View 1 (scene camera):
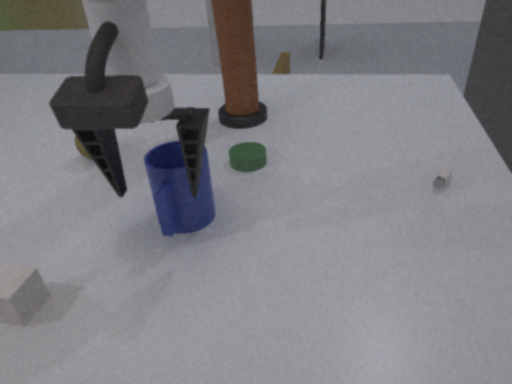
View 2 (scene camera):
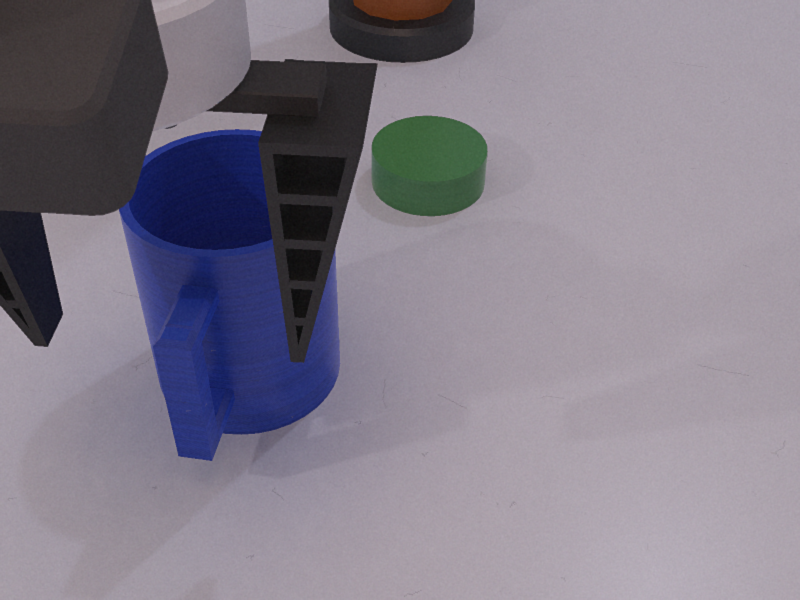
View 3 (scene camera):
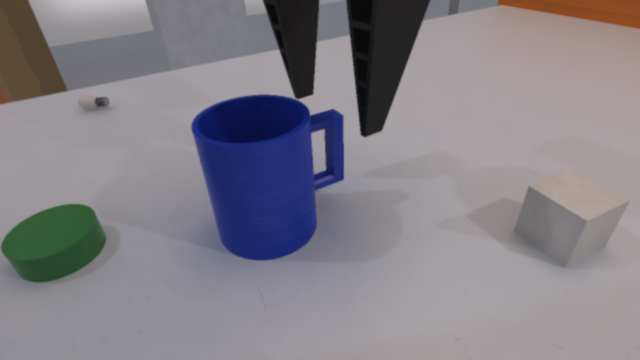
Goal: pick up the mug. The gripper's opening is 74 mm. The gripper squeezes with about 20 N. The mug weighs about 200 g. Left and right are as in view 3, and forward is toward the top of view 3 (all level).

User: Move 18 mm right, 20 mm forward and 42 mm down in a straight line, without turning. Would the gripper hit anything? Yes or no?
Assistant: No
